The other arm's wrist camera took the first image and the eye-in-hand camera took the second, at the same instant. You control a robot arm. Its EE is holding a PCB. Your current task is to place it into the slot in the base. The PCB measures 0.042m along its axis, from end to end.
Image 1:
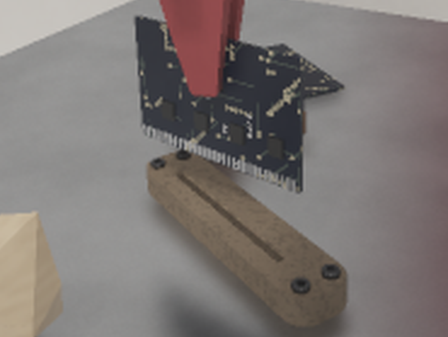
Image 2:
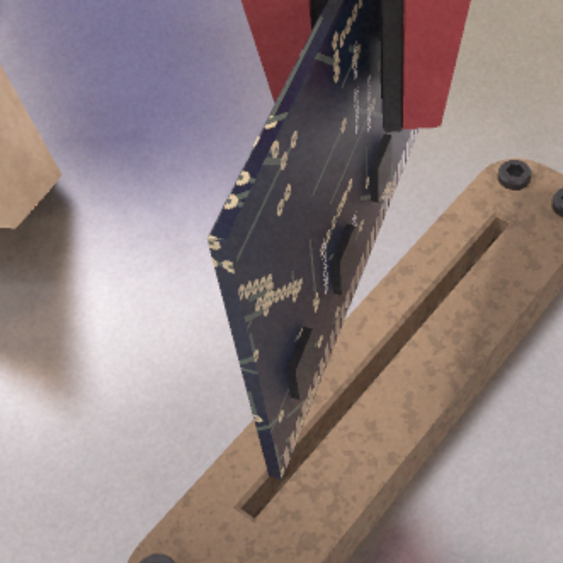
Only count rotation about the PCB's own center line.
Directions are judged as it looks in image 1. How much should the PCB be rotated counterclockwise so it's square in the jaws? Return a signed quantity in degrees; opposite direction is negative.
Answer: 19
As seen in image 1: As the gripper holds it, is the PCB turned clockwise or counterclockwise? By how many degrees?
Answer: clockwise, 19°
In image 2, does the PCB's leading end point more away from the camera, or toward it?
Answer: away
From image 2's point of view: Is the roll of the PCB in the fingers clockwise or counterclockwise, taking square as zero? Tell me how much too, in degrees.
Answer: clockwise, 19°
